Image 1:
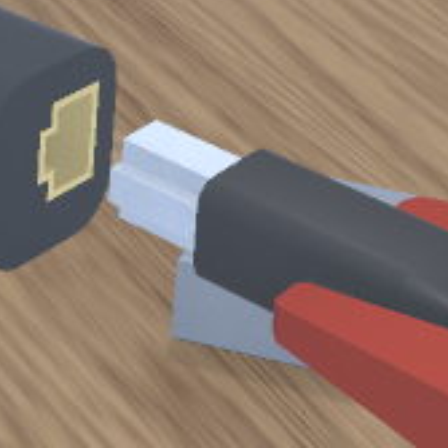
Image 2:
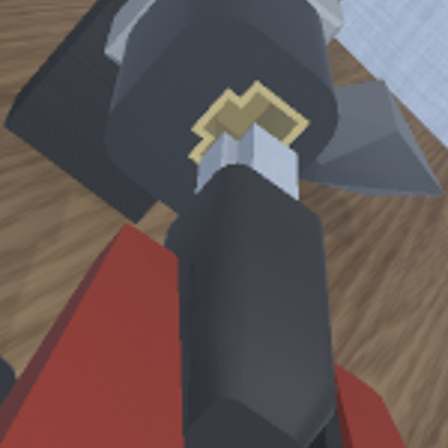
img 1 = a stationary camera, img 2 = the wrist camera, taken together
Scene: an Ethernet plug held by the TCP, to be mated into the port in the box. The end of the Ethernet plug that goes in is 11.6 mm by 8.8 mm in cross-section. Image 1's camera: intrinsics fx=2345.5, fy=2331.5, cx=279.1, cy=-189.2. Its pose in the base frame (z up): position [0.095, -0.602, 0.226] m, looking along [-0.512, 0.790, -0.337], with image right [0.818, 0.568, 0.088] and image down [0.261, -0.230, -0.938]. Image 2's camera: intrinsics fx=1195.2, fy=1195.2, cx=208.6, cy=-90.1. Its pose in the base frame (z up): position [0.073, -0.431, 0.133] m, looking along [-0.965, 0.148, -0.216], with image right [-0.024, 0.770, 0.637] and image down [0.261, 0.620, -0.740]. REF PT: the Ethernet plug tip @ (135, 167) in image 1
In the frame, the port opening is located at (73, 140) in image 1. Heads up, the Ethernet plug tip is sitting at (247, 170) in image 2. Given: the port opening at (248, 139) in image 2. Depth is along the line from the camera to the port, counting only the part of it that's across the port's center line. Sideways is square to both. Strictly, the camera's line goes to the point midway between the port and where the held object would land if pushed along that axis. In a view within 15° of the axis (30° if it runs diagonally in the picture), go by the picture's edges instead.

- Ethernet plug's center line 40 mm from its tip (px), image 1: (394, 288)
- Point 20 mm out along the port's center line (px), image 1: (194, 193)
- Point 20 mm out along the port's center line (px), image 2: (250, 214)
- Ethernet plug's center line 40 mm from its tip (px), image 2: (237, 373)
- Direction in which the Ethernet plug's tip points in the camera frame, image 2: [0.05, -0.26, 0.96]
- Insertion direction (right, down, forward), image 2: [0.02, -0.26, 0.96]
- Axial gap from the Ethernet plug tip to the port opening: 11.2 mm
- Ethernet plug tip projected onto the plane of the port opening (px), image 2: (246, 131)
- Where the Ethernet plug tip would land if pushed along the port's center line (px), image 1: (68, 138)

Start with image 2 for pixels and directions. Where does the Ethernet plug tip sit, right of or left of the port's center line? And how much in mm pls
Left, 0.3 mm

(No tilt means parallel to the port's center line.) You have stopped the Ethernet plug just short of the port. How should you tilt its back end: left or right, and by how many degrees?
Right, 2°
